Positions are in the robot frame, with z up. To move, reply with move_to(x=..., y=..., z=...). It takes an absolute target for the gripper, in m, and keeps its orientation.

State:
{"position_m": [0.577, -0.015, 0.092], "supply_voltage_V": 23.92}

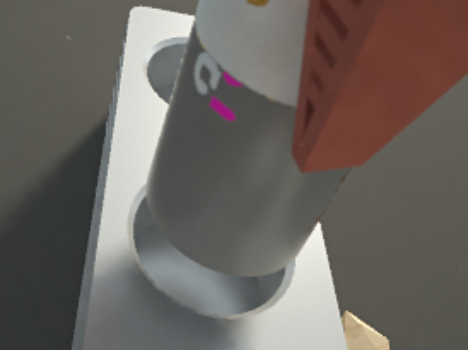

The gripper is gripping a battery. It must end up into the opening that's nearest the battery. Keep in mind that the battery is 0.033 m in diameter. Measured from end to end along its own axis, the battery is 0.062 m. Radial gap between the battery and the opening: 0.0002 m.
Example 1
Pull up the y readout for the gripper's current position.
-0.015

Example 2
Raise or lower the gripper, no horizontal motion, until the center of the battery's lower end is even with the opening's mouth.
move_to(x=0.577, y=-0.015, z=0.081)
